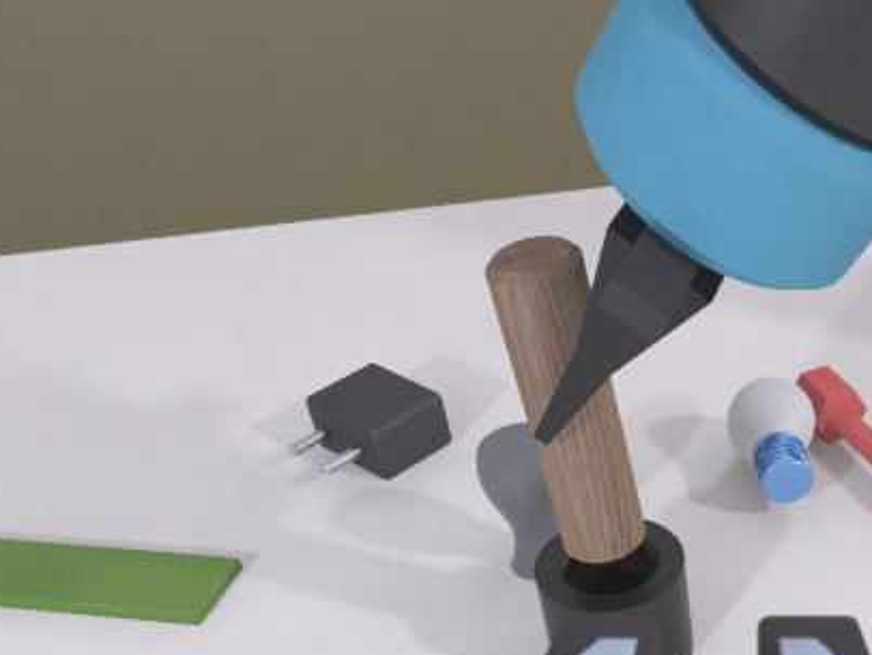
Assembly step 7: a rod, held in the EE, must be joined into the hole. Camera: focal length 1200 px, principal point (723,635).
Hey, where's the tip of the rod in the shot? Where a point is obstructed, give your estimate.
(606,542)
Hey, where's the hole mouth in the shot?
(609,562)
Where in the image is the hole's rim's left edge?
(565,568)
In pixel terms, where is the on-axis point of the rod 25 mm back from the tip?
(585,464)
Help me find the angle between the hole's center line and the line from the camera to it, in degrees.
52
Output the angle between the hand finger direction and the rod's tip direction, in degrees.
41
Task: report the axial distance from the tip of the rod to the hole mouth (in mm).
7.1
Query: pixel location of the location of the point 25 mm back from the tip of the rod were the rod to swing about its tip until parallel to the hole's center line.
(593,464)
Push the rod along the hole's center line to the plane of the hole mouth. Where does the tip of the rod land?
(609,562)
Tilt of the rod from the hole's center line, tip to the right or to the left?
right
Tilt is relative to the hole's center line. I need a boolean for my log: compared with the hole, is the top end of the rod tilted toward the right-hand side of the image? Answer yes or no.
no
